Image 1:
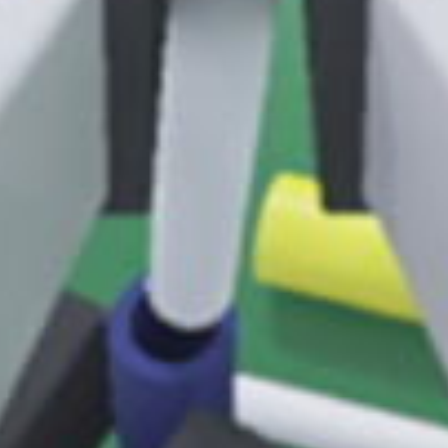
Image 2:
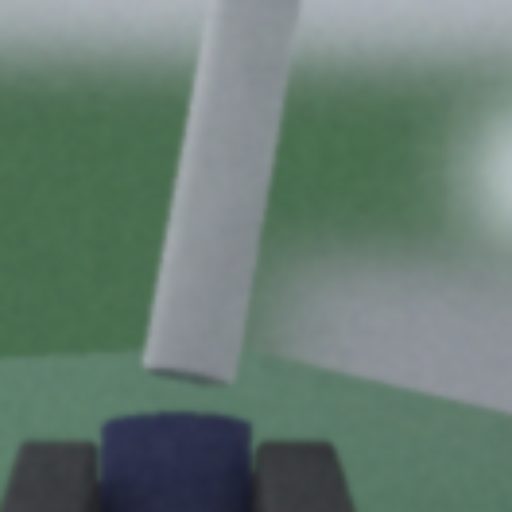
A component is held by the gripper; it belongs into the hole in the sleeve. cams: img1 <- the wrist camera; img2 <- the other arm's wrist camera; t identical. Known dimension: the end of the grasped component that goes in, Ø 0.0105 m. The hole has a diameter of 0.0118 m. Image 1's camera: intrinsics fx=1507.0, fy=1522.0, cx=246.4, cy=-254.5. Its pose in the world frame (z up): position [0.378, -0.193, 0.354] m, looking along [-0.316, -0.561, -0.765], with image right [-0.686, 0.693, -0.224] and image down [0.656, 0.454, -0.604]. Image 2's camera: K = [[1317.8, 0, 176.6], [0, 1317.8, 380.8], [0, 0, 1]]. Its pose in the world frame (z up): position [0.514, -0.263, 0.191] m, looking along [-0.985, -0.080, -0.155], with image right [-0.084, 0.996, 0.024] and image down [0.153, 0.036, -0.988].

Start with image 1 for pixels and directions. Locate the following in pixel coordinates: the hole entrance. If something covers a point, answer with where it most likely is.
(173, 322)
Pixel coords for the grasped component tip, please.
(190, 288)
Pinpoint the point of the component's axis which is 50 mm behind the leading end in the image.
(216, 66)
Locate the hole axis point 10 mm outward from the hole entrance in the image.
(171, 273)
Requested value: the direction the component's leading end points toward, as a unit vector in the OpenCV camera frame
[-0.08, 0.71, 0.70]
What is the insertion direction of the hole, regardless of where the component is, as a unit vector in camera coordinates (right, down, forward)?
[-0.01, 0.83, 0.56]
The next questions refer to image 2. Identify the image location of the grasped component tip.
(188, 377)
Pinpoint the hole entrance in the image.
(177, 426)
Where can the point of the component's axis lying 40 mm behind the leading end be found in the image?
(248, 43)
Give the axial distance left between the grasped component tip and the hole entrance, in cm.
0.6 cm
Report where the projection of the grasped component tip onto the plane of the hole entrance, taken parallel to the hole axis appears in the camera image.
(188, 430)
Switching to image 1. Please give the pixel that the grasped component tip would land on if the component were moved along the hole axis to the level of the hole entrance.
(191, 318)
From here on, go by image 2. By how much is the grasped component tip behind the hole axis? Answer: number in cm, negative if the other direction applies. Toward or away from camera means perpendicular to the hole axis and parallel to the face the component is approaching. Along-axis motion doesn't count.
0.2
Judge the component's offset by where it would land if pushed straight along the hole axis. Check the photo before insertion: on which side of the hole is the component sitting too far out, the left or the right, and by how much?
The right, 1 mm
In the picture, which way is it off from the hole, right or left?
right
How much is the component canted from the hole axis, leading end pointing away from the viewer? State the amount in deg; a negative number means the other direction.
5.2
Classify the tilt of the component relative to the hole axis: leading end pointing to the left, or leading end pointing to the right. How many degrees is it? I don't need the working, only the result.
left, 10.2°
